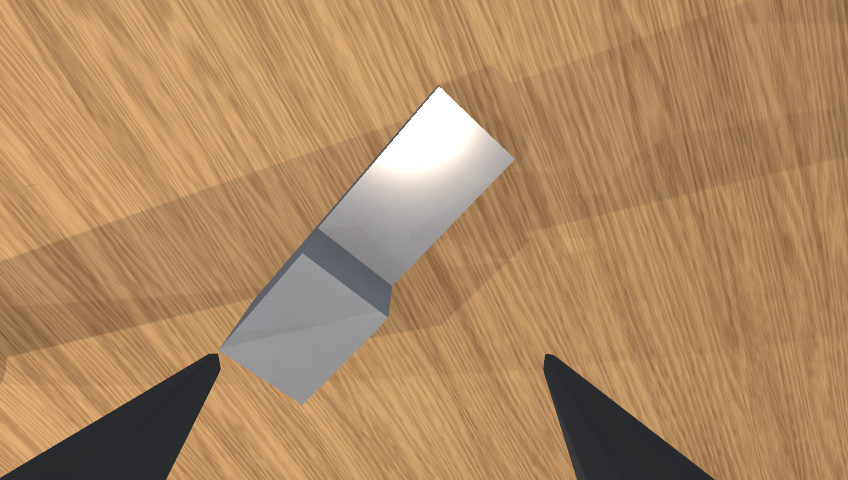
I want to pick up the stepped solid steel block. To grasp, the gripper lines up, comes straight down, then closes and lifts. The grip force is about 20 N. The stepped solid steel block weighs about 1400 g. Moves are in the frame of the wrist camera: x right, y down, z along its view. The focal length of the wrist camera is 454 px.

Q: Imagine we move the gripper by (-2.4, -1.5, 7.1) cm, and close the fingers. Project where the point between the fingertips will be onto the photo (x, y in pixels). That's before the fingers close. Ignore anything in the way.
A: (342, 283)

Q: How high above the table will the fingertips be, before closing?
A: 3.0 cm

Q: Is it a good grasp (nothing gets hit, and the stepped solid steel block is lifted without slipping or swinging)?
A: No.
